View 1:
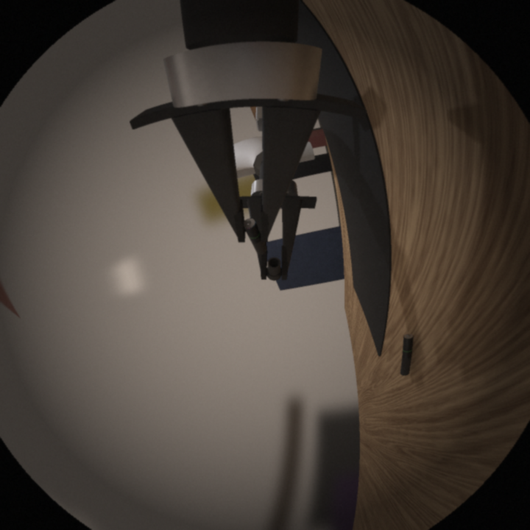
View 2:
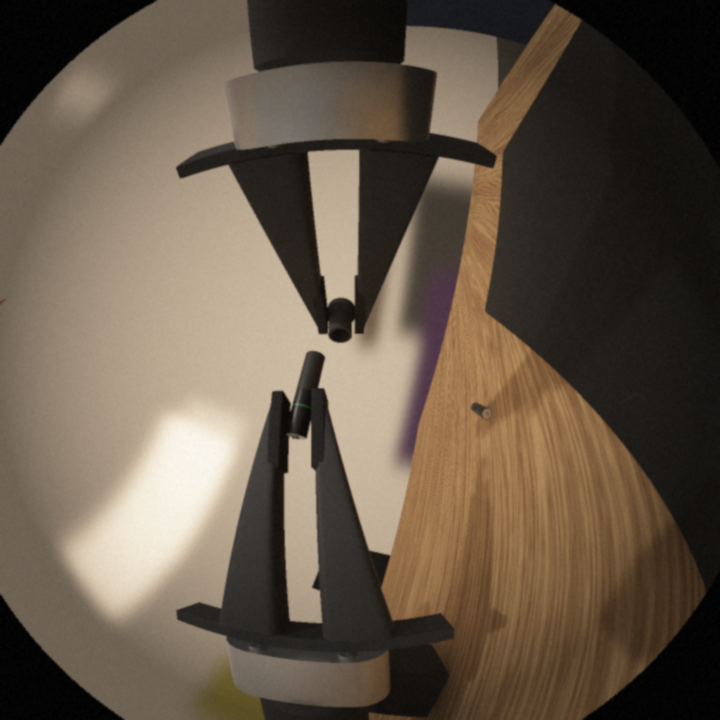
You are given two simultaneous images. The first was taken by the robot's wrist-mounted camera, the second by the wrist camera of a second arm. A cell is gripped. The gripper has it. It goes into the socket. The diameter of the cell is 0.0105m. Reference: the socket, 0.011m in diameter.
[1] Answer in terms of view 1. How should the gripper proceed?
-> Swing the cell's back end 9.6 degrees right and 6.6 degrees away from the camera, pivoting on its tip. Move the cell 12 mm right and 4 mm toward the camera. Then guide it straight in.
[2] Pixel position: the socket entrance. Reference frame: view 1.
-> [274, 262]
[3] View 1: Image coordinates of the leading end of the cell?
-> [261, 250]
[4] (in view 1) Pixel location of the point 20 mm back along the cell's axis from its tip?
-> [256, 239]
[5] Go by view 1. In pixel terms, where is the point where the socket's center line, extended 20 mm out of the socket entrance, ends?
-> [274, 251]
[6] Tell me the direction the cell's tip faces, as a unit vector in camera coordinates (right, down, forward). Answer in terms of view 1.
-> [0.23, 0.38, 0.90]
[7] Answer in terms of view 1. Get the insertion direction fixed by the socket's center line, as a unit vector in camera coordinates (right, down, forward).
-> [0.06, 0.50, 0.86]
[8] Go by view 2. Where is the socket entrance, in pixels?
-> [340, 335]
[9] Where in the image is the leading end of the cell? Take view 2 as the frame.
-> [315, 355]
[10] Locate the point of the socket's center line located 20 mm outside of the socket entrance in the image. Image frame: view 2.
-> [339, 363]
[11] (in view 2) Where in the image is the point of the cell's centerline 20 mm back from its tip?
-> [307, 389]
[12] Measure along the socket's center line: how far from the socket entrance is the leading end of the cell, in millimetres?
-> 17 mm
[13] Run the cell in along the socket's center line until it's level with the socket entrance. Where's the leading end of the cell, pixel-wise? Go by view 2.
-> [318, 331]
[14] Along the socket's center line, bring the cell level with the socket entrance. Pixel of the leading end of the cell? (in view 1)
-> [262, 259]
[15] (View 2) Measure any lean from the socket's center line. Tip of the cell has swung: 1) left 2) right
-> 2
